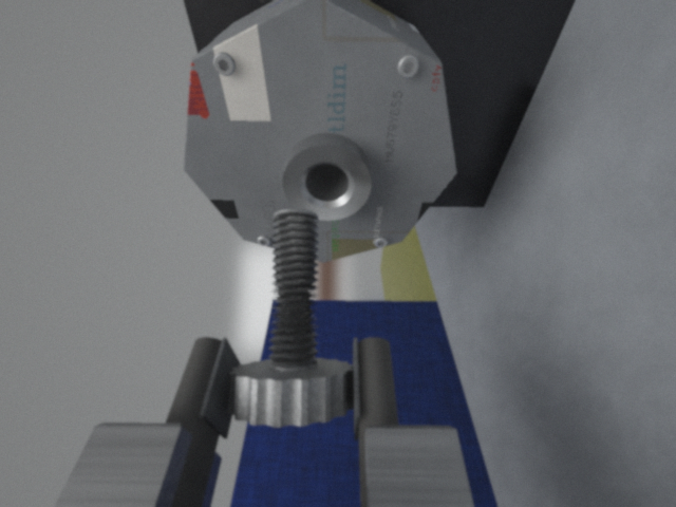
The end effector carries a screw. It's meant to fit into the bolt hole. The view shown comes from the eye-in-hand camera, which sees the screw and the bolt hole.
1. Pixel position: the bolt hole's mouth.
[327, 186]
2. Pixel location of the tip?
[296, 215]
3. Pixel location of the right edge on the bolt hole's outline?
[348, 189]
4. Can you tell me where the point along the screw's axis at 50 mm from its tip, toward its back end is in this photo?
[293, 367]
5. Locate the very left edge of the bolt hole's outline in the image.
[305, 184]
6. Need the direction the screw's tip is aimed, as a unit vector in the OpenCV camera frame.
[-0.01, -0.98, 0.18]
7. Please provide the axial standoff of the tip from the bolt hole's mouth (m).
0.0189 m
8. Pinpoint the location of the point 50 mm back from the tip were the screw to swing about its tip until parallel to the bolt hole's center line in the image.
[275, 351]
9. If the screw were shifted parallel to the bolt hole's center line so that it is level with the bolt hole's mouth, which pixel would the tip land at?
[301, 184]
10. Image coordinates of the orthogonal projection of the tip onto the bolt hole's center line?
[325, 217]
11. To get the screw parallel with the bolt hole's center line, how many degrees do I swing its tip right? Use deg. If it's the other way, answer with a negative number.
5
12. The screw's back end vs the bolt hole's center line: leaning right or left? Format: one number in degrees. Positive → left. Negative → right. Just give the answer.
-5
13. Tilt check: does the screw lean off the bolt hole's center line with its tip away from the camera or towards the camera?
towards
